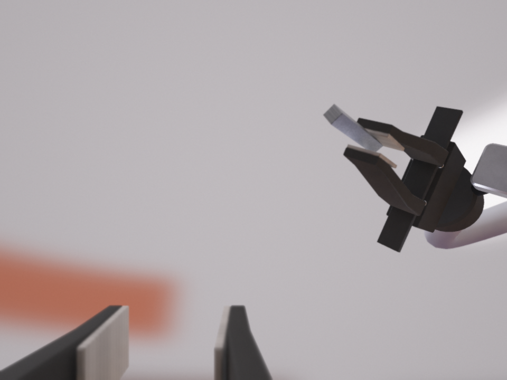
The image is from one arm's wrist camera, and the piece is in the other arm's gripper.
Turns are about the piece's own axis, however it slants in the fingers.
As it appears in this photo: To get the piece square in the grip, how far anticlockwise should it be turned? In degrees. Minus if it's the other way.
29.7
